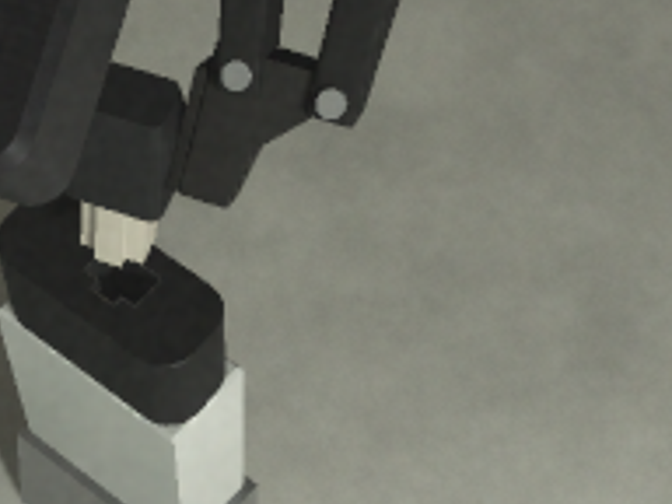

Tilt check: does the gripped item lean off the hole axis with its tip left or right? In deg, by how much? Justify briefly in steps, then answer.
Tip at [118, 241]
30 mm back along its center line: [127, 119]
If it were straight, that would be at [104, 140]
The difference has a component of 25.2 px right
At about 6.29 px/mm, that's 25.2 / 6.29 = 4.0 mm
Its back end leans asin(4.0 / 30) = 8° that way, so its tip points left
Answer: 8° left

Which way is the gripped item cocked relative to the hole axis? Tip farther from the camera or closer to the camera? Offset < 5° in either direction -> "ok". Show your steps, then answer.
If it were straight, the gripped item would be seen about 32° from end-on
It's seen about 40° from end-on
Its back end leans 40 - 32 = 8° farther from the camera, so its tip points closer to the camera
Answer: Closer

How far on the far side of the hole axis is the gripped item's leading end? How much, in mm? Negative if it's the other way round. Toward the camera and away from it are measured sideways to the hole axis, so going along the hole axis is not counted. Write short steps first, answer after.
Tip at [118, 241], hole at [123, 274]
Gap along the axis ≈ 12.8 mm
Pushed straight in, it lands at [123, 278]
Its miss has a component of 3.6 px closer to the camera
Scale that way ≈ 4.71 px/mm
Offset = 3.6 / 4.71 = 0.8 mm
Answer: -0.8

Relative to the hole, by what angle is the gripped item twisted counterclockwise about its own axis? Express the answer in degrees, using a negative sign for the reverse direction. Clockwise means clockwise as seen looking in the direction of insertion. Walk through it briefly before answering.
Across its tip, its midline runs from [87, 231] to [149, 251]
Matched to the hole, that would run from [93, 223] to [143, 258]
So it's rolled about 20° counterclockwise
Answer: 20

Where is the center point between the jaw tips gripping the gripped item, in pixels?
[120, 166]

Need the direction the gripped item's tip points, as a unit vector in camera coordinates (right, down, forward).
[-0.02, 0.50, 0.87]
